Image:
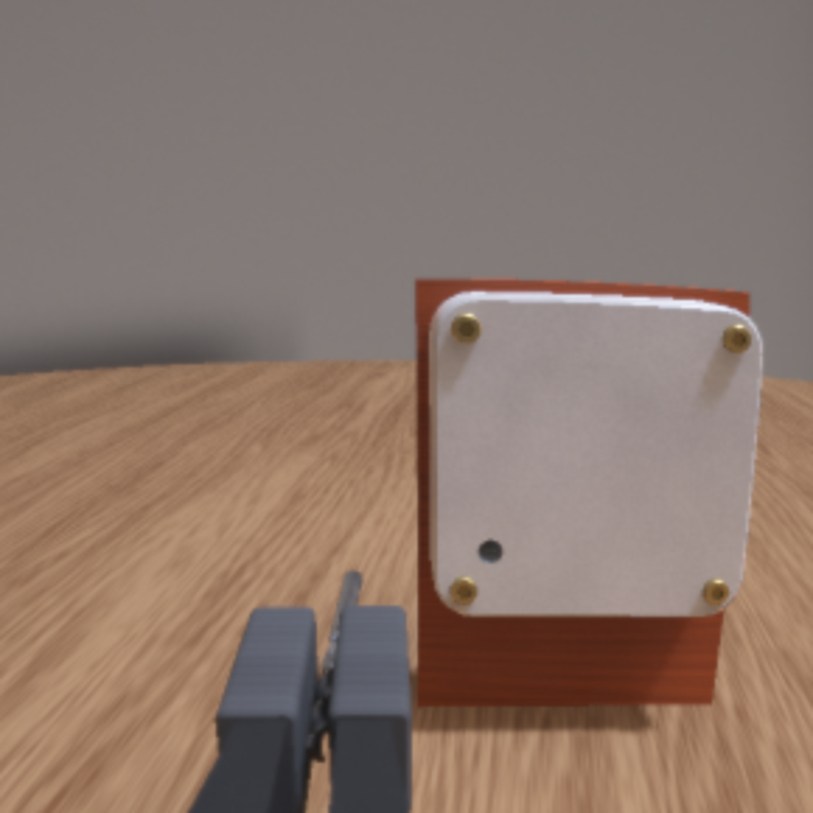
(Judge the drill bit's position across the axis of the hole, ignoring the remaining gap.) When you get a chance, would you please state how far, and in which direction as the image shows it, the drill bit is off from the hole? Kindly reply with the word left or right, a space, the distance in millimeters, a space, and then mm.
left 23.1 mm

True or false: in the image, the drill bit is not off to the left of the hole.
False

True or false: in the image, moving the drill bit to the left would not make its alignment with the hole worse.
False

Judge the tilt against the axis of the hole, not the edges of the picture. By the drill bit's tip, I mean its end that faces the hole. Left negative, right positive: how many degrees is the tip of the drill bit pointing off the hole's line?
3°

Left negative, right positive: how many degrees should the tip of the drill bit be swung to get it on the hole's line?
-3°

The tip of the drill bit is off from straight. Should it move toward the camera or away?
away

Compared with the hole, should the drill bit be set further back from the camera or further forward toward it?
Further back

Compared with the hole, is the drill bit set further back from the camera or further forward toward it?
Further forward
